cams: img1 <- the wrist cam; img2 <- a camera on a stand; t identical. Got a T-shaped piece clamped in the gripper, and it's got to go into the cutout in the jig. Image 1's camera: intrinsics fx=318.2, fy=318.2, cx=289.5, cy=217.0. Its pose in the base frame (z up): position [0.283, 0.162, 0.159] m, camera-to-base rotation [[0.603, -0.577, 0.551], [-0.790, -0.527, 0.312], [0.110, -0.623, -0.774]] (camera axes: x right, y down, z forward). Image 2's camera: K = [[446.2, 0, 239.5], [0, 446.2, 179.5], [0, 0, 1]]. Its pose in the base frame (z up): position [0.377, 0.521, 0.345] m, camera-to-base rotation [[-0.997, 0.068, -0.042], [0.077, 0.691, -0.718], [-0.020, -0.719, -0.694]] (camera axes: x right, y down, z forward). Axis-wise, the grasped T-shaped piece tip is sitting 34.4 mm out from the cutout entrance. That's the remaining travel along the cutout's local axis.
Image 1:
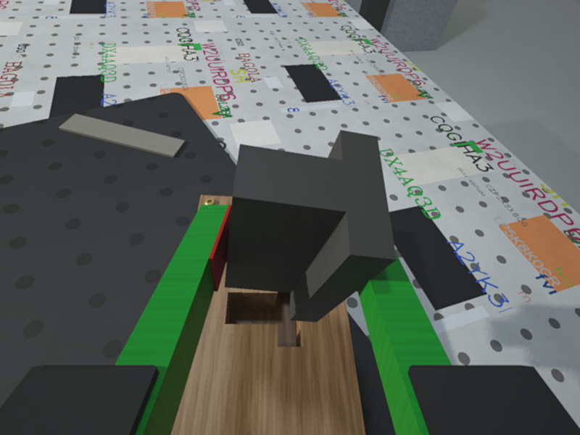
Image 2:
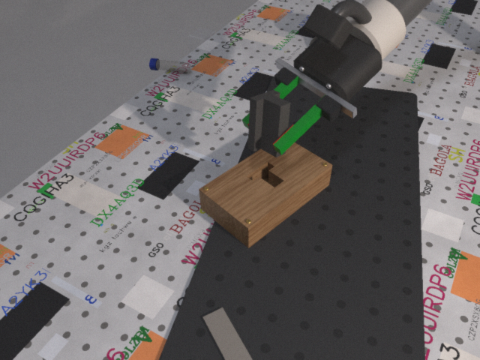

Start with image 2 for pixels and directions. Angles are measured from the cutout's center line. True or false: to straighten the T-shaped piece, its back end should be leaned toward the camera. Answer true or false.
true

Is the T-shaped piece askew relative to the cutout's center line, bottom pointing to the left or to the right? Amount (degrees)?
Left, 2°

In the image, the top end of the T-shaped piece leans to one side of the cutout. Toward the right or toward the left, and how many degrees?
Toward the right, 2°
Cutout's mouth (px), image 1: [264, 308]
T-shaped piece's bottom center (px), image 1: [272, 272]
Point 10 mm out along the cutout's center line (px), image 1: [265, 298]
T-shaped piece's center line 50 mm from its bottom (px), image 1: [310, 188]
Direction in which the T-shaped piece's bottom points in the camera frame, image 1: [-0.20, 0.49, 0.85]
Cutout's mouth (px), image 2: [268, 176]
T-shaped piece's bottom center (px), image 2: [269, 149]
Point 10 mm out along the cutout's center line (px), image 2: [268, 169]
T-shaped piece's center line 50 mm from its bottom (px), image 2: [273, 101]
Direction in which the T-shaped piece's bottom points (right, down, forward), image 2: [-0.03, 0.83, 0.56]
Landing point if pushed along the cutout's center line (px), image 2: [268, 174]
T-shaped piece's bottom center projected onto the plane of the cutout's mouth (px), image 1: [266, 313]

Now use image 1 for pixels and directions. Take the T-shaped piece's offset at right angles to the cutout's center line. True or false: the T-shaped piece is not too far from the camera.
True

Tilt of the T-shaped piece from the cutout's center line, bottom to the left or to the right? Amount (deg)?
Left, 6°

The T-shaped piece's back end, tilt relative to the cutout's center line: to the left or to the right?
Right
